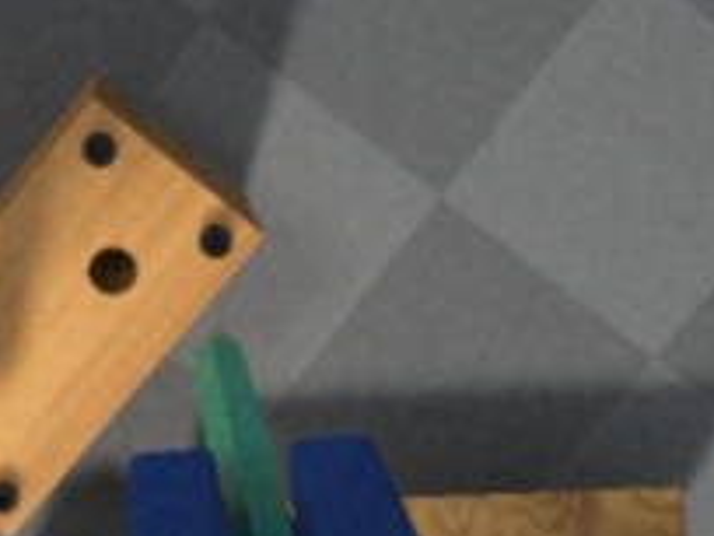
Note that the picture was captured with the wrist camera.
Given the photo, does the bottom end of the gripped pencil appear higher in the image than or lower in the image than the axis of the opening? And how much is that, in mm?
Lower, 3 mm
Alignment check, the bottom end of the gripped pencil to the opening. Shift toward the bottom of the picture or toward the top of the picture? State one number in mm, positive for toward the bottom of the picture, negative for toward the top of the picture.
-3
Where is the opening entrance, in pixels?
(113, 271)
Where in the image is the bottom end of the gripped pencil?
(211, 323)
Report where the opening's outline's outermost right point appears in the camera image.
(138, 270)
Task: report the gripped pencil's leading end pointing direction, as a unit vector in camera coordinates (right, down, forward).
[-0.07, -0.28, 0.96]
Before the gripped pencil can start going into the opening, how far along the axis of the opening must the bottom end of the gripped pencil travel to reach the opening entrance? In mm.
Hard to tell when looking along the axis: probably 5 to 28 mm. A side view would help.
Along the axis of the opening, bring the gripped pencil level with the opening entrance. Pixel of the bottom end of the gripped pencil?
(202, 285)
